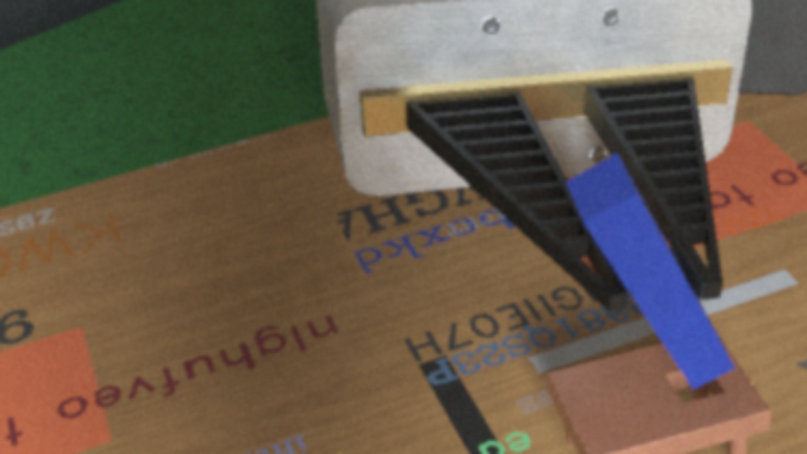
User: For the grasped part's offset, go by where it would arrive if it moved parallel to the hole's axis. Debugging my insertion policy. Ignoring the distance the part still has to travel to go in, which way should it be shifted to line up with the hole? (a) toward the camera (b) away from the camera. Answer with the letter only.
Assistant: b

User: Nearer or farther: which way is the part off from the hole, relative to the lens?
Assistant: Nearer

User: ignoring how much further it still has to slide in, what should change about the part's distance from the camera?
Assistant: make it farther

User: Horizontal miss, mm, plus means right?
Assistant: 2.1 mm

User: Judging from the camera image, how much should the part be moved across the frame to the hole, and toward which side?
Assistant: 2.1 mm toward the left

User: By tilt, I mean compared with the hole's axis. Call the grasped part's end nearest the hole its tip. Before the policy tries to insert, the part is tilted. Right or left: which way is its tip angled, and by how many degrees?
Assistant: Right, 17 degrees

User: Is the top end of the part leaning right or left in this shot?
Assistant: Left.

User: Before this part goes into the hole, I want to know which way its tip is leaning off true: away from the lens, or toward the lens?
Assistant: Away from the lens

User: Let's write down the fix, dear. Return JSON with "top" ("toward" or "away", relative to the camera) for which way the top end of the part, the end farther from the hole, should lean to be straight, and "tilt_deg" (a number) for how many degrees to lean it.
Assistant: {"top": "away", "tilt_deg": 22}
